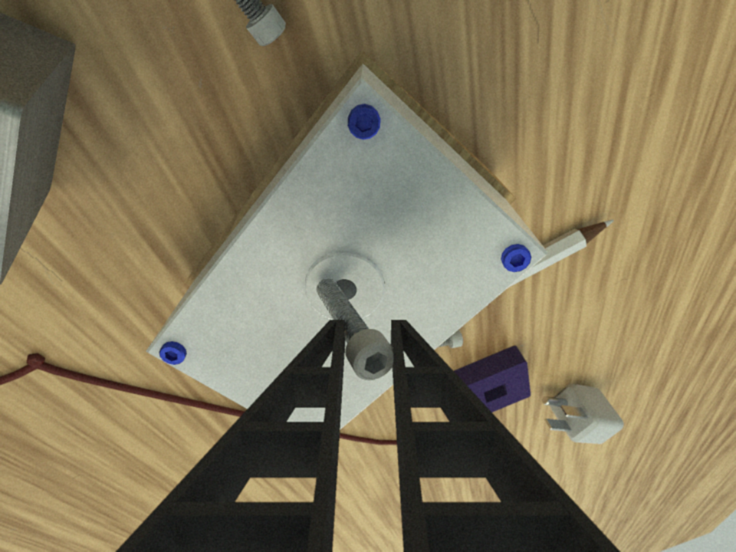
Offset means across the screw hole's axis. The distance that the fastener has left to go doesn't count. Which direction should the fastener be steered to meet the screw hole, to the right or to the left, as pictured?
It should be steered to the right.

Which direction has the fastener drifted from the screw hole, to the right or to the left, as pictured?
It has drifted to the left.

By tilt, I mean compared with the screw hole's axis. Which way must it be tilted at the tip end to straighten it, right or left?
right

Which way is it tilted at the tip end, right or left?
left

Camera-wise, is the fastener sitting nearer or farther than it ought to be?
nearer

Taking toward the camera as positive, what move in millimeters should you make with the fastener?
-1.2 mm

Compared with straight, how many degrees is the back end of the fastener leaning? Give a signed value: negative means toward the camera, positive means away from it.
-6.7°
